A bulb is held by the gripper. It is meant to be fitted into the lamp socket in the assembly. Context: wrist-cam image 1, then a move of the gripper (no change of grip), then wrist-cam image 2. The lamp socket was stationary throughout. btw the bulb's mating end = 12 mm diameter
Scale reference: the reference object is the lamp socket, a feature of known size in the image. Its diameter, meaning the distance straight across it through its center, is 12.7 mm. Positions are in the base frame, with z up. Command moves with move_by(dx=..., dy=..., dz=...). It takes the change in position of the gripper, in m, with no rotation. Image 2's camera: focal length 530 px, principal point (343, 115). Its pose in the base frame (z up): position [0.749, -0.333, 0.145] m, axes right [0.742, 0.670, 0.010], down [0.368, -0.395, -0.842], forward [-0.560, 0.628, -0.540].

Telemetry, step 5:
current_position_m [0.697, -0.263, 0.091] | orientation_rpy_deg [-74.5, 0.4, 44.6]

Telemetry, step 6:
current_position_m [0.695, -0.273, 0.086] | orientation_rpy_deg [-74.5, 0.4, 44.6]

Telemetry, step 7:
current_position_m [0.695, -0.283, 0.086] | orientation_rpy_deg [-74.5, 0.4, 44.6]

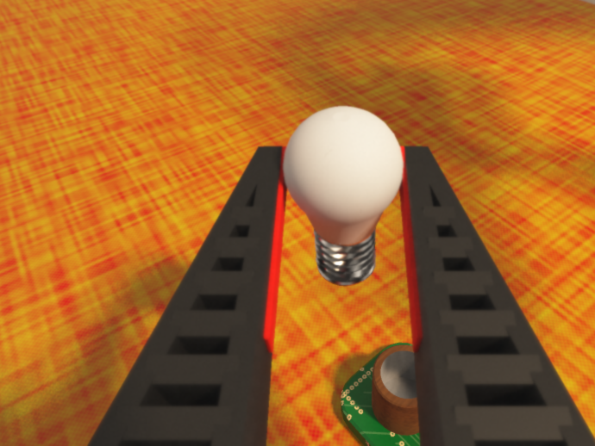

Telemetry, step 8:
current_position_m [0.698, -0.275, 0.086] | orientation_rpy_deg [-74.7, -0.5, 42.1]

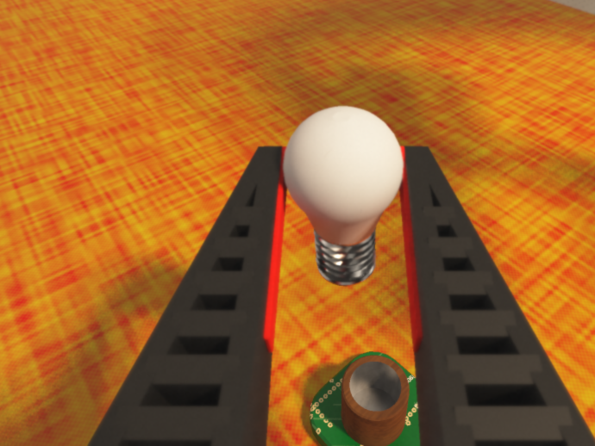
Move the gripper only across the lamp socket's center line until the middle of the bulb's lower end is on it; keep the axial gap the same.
move_by(dx=0.005, dy=0.006, dz=0.000)
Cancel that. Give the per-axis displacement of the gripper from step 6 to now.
[0.003, -0.002, 0.000]
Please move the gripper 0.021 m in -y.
move_by(dx=0.000, dy=-0.021, dz=0.000)
